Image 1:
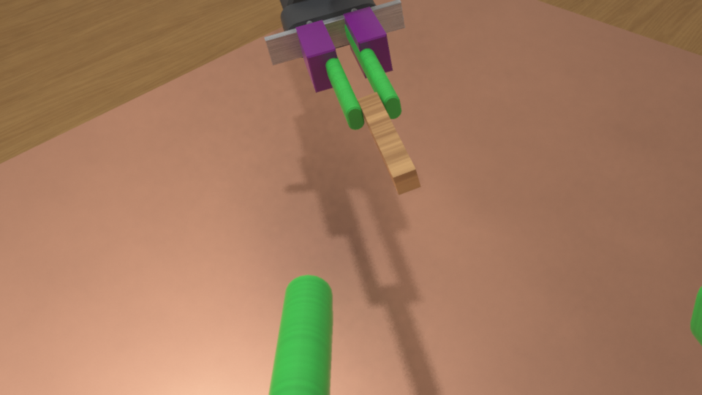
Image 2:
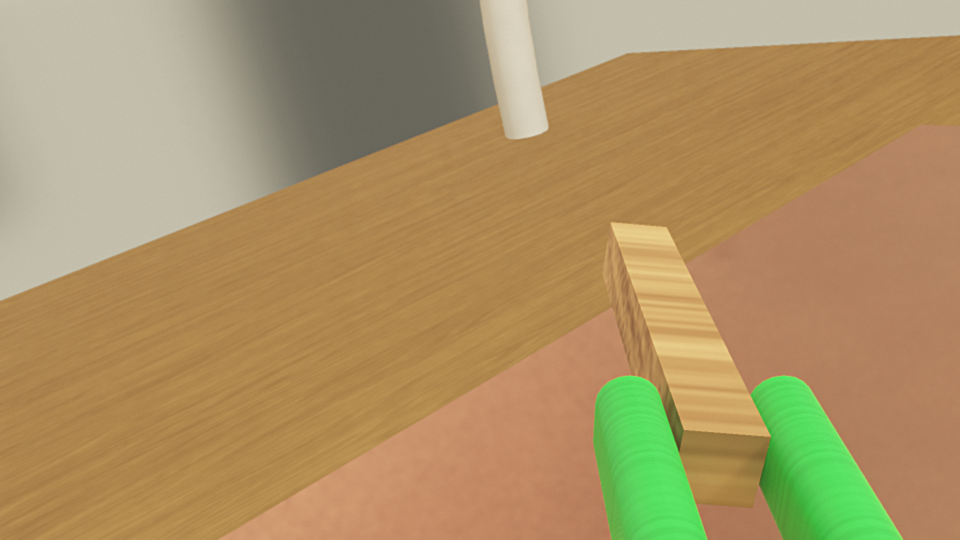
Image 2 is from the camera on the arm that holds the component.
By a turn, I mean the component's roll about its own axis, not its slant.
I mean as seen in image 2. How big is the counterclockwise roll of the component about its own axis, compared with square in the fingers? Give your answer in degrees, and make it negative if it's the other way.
-5
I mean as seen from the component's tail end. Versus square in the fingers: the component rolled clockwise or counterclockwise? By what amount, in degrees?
5 degrees clockwise
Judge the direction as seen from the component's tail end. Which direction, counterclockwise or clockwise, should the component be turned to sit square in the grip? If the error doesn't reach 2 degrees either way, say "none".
counterclockwise
